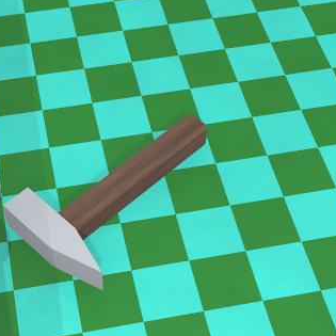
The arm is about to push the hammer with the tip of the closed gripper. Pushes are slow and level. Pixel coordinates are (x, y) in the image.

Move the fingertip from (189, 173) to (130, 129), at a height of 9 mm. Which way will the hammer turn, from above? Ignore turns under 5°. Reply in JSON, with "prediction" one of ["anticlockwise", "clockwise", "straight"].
{"prediction": "anticlockwise"}
